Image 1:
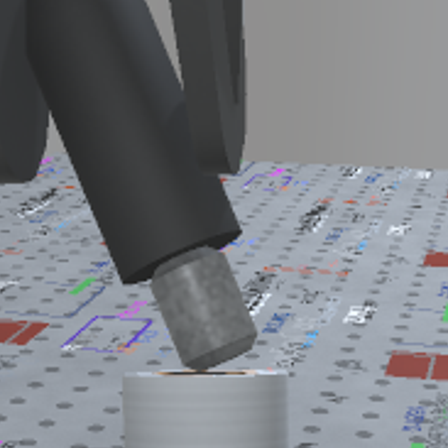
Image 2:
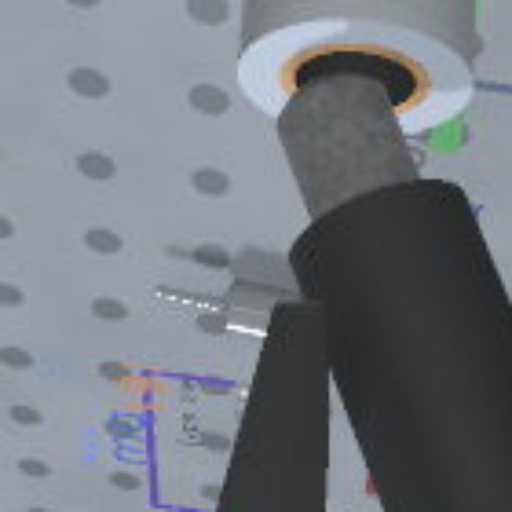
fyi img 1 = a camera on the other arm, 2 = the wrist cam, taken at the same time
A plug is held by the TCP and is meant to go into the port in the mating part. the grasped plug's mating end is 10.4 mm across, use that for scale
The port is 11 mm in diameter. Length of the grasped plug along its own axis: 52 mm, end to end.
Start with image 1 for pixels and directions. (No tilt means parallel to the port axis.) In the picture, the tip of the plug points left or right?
right
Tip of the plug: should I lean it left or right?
Left.
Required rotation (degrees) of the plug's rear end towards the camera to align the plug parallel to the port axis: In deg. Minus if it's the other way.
4.7
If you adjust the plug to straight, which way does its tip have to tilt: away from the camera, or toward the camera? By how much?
Away from the camera, 4.7 degrees
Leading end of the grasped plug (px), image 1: x=225, y=360
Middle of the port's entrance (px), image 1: x=205, y=373
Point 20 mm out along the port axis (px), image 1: x=203, y=213
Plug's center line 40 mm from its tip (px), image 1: x=101, y=66
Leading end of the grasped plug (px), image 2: x=325, y=95
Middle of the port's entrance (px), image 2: x=355, y=82
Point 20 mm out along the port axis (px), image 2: x=343, y=287
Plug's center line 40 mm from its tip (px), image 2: x=485, y=499
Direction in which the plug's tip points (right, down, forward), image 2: [-0.35, -0.89, 0.30]
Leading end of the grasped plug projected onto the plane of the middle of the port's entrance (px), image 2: x=326, y=80
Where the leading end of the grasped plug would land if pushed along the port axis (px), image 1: x=225, y=373
